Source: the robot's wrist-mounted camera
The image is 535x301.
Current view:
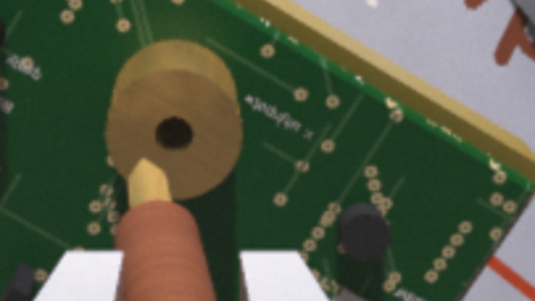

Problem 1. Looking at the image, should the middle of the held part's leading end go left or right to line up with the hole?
right
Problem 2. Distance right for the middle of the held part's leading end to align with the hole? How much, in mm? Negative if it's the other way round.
+4
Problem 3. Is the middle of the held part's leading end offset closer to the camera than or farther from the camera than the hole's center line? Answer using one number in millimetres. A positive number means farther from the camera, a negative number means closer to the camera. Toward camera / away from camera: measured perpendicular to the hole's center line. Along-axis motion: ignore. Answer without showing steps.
0
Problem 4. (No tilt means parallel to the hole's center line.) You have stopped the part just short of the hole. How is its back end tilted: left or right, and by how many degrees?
Right, 6°
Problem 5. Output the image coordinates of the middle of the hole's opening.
x=174, y=135
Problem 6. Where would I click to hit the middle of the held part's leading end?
x=143, y=161
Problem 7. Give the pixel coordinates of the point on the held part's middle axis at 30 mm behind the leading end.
x=163, y=278
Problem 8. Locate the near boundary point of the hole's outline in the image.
x=175, y=116
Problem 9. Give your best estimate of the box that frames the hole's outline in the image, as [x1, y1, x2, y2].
[155, 116, 193, 153]
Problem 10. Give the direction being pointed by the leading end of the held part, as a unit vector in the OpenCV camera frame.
[-0.10, -0.15, 0.98]
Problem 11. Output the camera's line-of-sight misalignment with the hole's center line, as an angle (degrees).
21°
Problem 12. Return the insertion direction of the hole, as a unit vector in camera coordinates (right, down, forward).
[0.00, -0.15, 0.99]
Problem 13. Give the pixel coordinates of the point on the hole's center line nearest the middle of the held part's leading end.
x=173, y=160
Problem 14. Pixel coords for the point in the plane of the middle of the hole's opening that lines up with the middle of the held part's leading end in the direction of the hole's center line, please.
x=145, y=135
